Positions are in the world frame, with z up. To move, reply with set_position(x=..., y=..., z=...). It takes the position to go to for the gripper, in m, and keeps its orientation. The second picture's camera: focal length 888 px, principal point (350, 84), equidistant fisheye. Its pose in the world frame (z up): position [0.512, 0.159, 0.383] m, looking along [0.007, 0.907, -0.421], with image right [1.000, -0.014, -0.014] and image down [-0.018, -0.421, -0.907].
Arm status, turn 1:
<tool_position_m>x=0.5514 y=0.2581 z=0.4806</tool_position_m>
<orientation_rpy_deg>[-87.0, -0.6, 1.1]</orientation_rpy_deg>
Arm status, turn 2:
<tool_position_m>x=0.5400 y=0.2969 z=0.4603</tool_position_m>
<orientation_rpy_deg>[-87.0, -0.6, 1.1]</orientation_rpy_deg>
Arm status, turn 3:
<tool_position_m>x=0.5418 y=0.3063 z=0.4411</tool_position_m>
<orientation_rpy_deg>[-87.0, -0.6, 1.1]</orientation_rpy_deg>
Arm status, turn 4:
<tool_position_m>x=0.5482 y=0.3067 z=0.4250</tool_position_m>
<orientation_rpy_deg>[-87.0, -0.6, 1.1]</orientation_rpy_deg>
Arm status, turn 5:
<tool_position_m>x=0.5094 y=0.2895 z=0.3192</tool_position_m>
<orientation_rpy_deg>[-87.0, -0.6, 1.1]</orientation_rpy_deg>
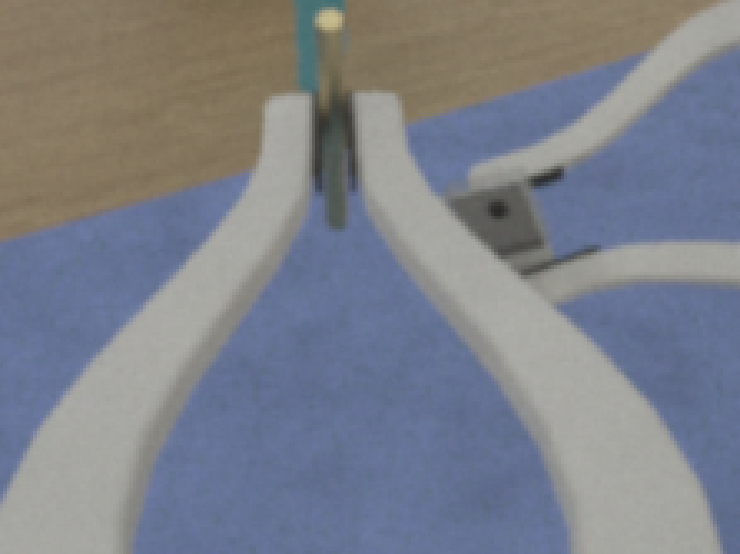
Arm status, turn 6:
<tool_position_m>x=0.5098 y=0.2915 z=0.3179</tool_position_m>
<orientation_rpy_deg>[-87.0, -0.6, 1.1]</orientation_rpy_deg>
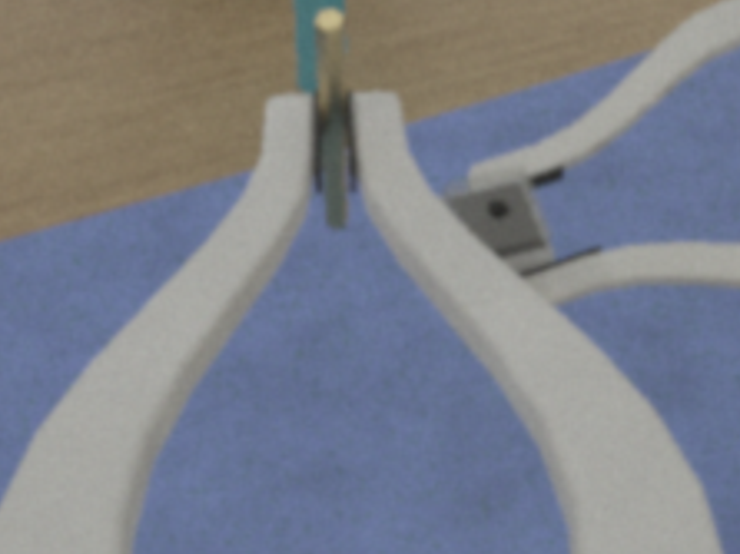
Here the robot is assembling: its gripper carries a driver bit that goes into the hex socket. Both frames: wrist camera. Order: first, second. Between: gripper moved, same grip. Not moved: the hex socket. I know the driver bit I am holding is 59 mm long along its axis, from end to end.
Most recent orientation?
[-87.0, -0.6, 1.1]
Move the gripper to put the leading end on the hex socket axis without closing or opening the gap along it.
set_position(x=0.5437, y=0.2988, z=0.3218)
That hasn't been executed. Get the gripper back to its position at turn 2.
set_position(x=0.5400, y=0.2969, z=0.4603)
